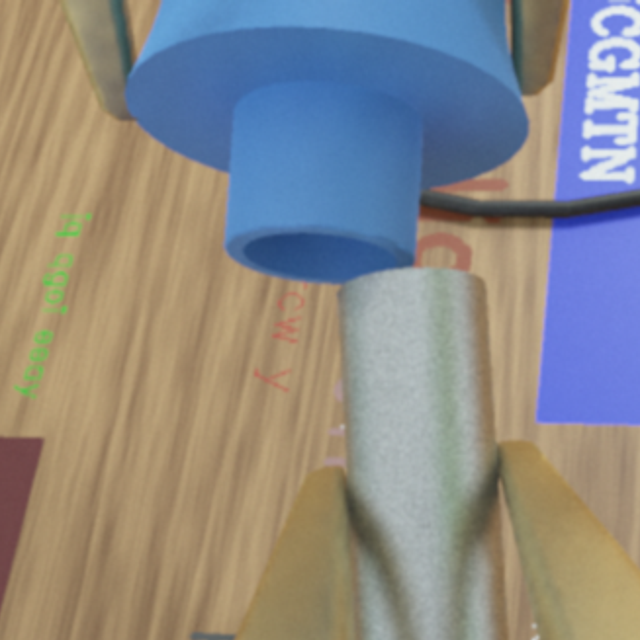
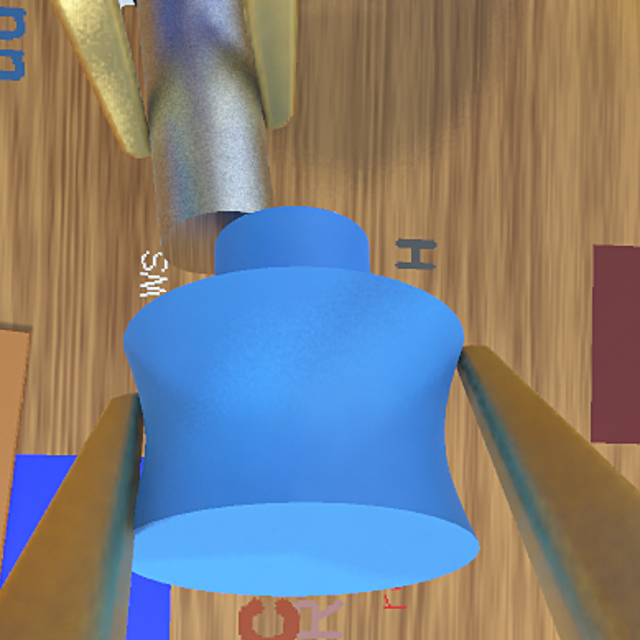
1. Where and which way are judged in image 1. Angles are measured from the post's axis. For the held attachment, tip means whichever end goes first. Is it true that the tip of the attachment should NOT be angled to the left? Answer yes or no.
yes
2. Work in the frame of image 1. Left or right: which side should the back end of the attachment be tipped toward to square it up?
Left
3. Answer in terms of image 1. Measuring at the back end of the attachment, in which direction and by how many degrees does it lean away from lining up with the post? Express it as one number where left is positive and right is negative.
-6°
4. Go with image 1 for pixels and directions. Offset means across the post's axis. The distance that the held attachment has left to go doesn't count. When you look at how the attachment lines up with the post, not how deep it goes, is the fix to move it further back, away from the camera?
Yes
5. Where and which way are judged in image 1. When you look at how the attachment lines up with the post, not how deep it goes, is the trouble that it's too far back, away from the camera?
No
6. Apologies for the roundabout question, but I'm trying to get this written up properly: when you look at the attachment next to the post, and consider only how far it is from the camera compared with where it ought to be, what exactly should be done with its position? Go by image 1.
Move it farther from the camera
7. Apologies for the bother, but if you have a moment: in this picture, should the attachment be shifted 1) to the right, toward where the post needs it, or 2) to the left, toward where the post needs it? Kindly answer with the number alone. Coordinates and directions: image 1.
1
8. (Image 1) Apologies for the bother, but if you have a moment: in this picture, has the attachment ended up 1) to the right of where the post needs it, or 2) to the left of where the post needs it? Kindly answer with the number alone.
2
